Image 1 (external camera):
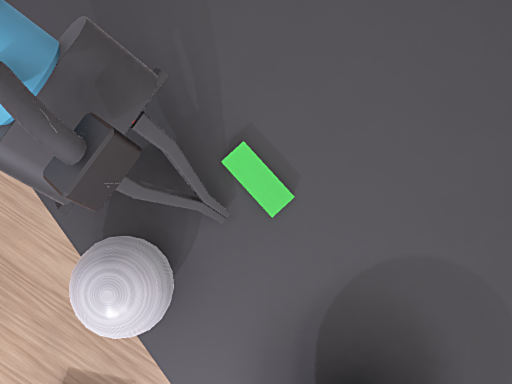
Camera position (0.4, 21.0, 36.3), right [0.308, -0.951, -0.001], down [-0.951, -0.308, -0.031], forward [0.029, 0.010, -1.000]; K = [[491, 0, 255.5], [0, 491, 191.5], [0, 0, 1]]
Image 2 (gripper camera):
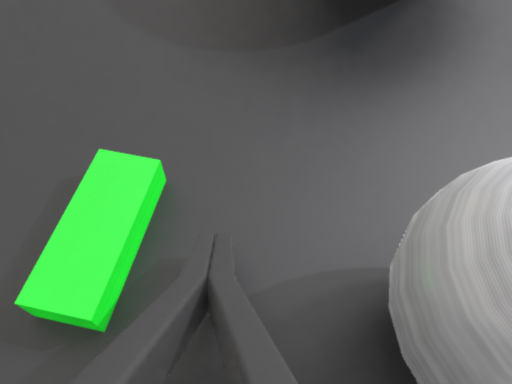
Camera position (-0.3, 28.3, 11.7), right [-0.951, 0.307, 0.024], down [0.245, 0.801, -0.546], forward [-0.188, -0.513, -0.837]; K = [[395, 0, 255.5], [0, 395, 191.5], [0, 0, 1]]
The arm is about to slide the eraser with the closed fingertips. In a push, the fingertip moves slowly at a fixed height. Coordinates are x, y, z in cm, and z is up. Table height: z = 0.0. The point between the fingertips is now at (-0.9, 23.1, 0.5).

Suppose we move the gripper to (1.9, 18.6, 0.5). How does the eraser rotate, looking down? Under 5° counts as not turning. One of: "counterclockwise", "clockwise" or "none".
counterclockwise

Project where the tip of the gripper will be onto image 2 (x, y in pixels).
(106, 161)

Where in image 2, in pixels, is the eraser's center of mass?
(101, 232)

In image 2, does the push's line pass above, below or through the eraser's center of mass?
Above it

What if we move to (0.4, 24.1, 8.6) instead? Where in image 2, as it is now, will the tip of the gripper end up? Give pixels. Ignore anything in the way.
(86, 66)
